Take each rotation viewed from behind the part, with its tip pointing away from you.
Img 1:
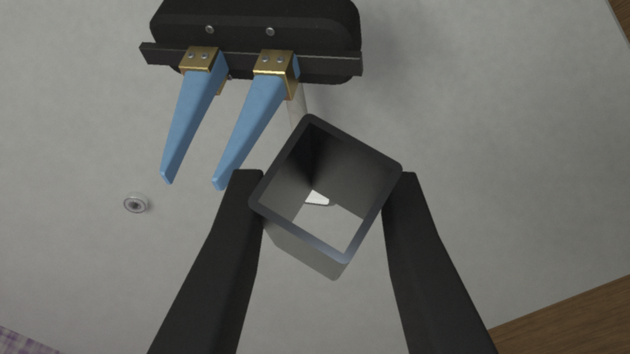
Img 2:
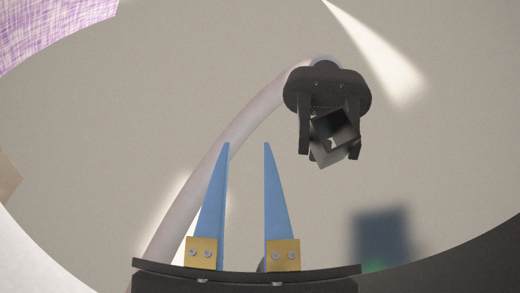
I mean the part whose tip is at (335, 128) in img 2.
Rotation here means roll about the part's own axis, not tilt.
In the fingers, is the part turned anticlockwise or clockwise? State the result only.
Clockwise
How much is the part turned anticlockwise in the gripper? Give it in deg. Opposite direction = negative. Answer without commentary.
-30
